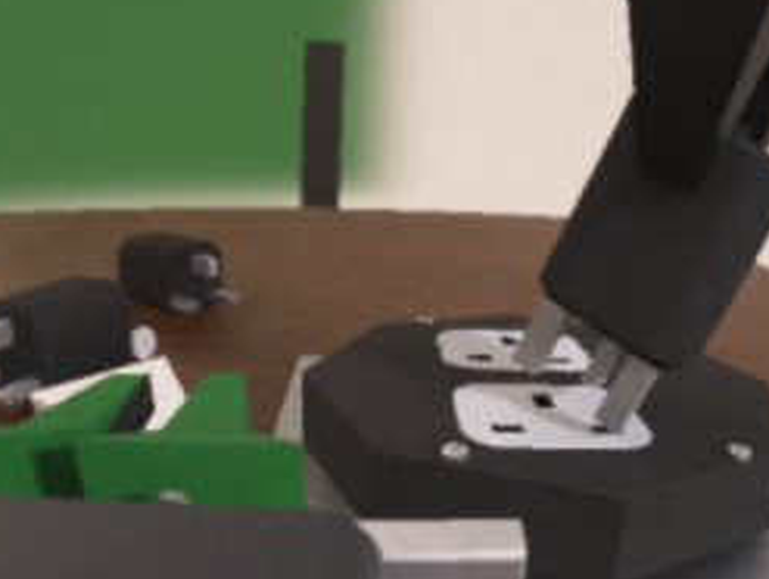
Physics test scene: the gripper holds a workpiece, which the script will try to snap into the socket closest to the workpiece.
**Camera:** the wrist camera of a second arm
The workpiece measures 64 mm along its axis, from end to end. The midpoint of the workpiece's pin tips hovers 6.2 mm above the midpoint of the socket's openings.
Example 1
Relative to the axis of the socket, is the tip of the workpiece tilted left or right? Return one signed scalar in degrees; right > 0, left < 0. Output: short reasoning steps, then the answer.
Tip at (581, 387)
30 mm back along its center line: (647, 271)
If it were straight, that would be at (595, 254)
The difference has a component of 52.7 px right
At about 4.66 px/mm, that's 52.7 / 4.66 = 11.3 mm
Its upper end leans asin(11.3 / 30) = 22° that way, so its tip points left
Final answer: -22
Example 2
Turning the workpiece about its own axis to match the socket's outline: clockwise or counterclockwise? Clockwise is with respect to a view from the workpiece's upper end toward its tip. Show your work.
Across its tip, its midline runs from (531, 353) to (632, 423)
Matched to the socket, that would run from (525, 365) to (632, 408)
So it's rolled about 37° clockwise
Final answer: Counterclockwise
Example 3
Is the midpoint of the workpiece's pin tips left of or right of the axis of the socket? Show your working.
Tip at (581, 387), socket at (549, 412)
Gap along the axis ≈ 6.2 mm
Pushed straight in, it lands at (577, 413)
Its miss has a component of 28.4 px right
Scale that way ≈ 4.41 px/mm
Offset = 28.4 / 4.41 = 6.4 mm
Final answer: Right
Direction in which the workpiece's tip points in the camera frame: [-0.40, 0.83, 0.39]
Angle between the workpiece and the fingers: 12°
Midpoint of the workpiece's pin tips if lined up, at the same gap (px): (552, 386)
